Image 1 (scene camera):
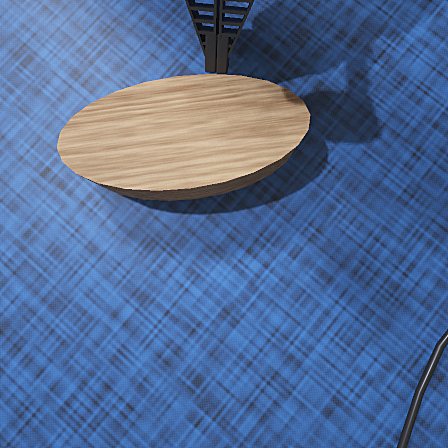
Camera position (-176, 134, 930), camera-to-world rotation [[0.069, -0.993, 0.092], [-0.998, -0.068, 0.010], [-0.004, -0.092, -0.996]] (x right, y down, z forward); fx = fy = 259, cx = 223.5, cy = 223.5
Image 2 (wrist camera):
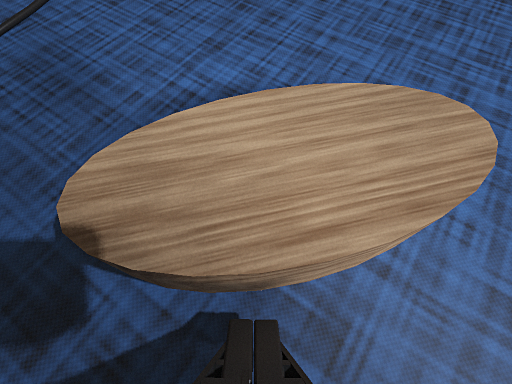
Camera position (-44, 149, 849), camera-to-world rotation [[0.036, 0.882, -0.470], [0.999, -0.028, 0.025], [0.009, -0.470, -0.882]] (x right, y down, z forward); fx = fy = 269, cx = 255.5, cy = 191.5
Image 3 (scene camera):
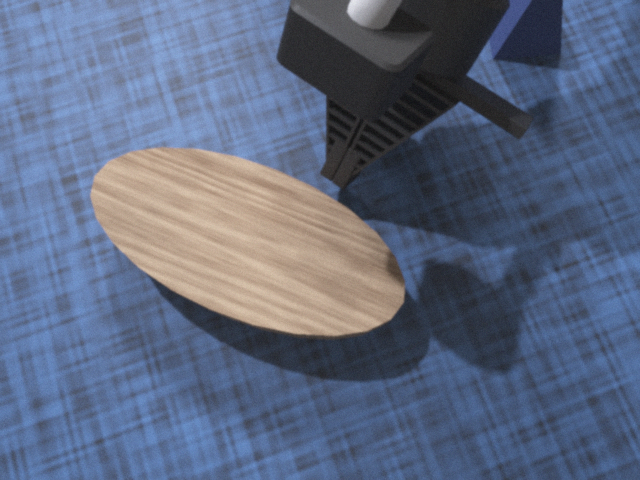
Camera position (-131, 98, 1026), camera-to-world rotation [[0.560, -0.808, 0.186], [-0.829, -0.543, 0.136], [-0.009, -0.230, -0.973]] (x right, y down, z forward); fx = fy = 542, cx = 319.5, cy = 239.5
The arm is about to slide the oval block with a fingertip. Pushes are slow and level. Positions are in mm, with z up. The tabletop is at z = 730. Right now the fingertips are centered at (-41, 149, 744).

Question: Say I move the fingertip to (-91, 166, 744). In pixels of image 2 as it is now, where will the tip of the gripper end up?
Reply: (289, 209)

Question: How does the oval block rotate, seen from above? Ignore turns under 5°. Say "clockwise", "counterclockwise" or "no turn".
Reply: no turn

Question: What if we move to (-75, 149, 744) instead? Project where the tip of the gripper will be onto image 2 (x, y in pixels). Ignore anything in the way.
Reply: (250, 248)

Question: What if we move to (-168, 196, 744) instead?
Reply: (329, 83)
